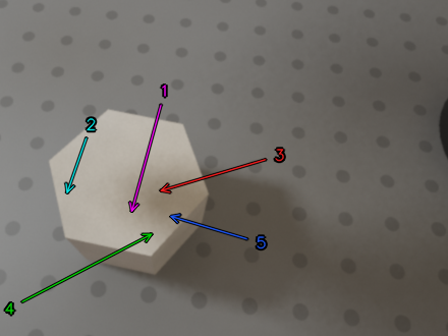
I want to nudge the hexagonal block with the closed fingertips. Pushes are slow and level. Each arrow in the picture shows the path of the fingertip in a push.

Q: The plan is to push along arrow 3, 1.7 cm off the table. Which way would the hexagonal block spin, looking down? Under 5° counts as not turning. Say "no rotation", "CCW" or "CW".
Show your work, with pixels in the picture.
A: The push goes from [265, 159] to [161, 190].
In the picture, it goes mostly left.
The center of mass is at [132, 195].
The push's line passes through the center of mass.
Pushing left, through the center of mass, slides it with almost no turn.
Answer: no rotation
